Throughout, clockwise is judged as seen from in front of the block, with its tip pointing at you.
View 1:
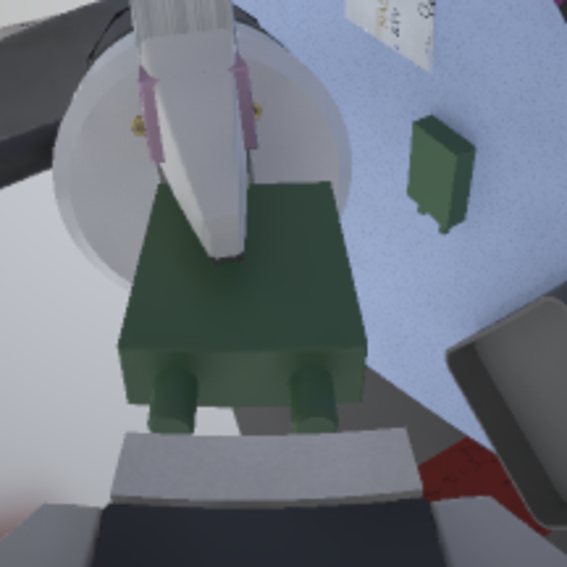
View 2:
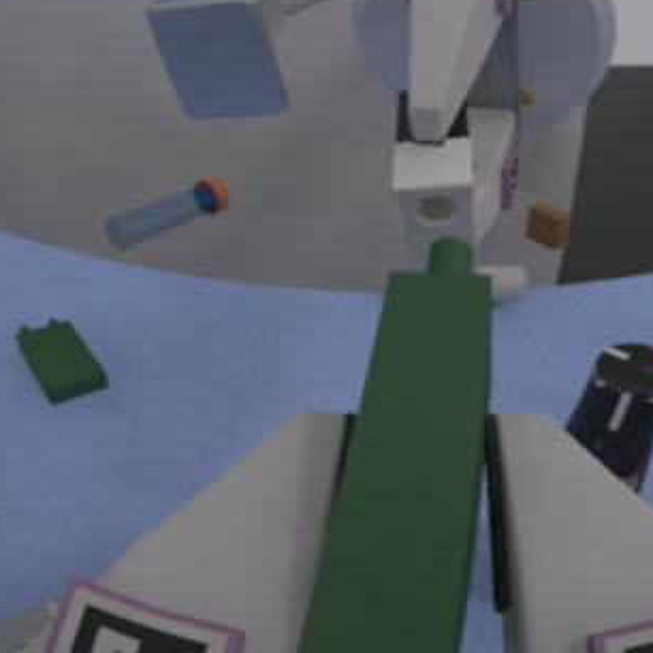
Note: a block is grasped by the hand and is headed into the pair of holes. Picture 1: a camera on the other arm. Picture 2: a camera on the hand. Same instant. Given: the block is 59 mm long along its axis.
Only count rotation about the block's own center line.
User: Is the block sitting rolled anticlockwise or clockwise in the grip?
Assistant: clockwise
